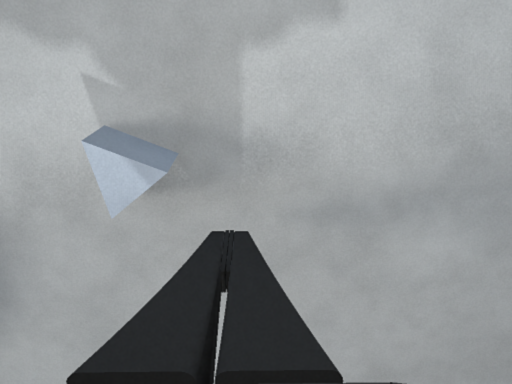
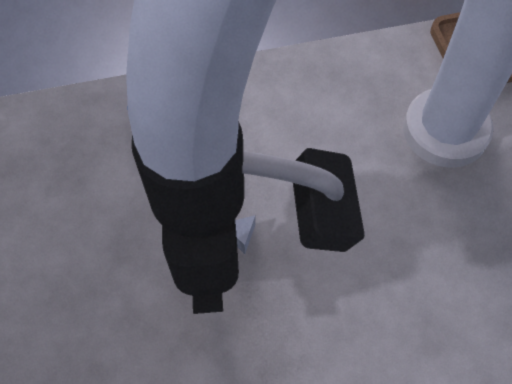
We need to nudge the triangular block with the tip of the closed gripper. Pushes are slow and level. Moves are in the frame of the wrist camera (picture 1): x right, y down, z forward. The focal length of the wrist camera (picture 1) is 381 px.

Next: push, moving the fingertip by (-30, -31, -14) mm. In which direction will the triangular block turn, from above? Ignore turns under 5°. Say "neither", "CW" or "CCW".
CCW

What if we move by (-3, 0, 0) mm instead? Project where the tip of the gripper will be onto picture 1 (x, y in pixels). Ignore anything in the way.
(223, 239)
